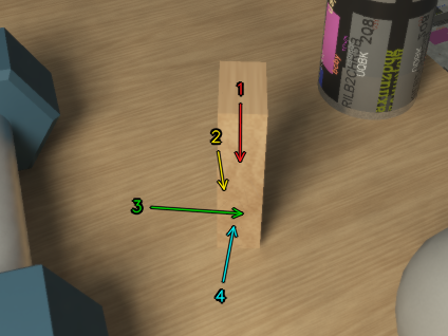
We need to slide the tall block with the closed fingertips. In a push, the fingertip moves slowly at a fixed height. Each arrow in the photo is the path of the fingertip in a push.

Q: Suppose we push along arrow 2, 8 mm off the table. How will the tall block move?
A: It slides, and turns counterclockwise by about 20° (seen from above).
